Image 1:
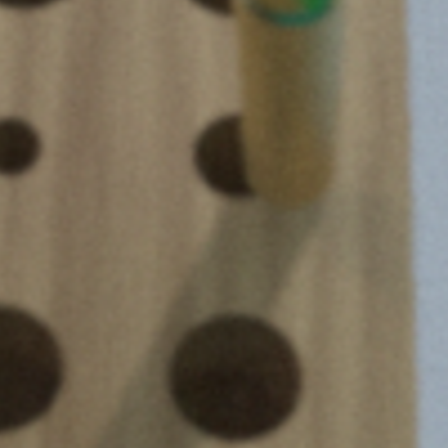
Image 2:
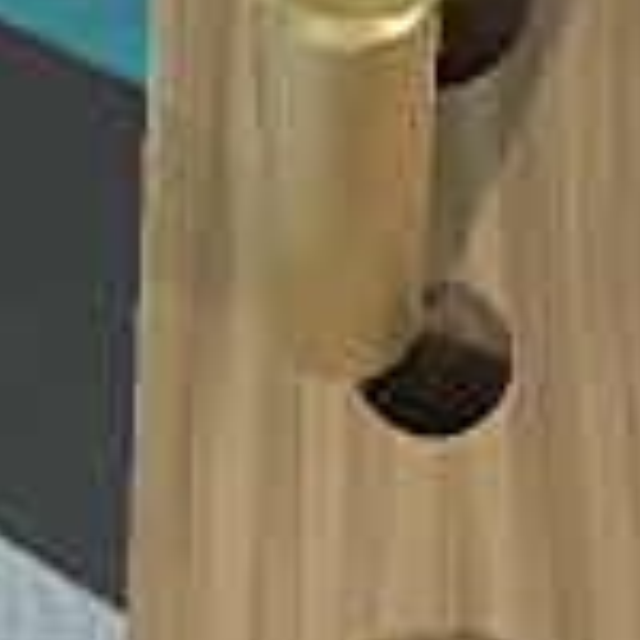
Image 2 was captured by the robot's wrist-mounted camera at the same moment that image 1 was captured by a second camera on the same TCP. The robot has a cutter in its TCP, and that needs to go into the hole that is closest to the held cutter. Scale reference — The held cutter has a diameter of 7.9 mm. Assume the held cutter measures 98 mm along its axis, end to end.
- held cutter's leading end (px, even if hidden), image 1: x=290, y=167

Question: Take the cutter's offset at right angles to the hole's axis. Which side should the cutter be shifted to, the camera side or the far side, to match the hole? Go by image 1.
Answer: The far side, 0.8 mm.

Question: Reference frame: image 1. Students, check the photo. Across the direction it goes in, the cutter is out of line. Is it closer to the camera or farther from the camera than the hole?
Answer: Closer
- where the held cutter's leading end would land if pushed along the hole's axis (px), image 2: x=348, y=325
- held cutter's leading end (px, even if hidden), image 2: x=344, y=309

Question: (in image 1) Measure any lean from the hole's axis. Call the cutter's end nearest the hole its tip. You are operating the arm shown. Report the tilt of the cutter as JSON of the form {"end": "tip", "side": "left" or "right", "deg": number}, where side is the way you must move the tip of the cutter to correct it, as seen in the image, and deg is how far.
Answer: {"end": "tip", "side": "left", "deg": 4}
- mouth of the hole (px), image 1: x=238, y=156
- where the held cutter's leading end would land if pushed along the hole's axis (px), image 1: x=288, y=176
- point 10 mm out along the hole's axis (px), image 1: x=245, y=120

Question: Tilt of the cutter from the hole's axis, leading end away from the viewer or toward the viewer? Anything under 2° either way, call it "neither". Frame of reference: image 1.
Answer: neither
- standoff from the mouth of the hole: 2.5 mm

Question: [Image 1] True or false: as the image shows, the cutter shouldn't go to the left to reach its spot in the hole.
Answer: False

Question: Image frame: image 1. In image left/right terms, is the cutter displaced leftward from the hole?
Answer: No
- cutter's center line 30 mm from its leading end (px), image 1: x=290, y=45
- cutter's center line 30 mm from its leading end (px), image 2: x=344, y=85
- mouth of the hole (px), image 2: x=433, y=356
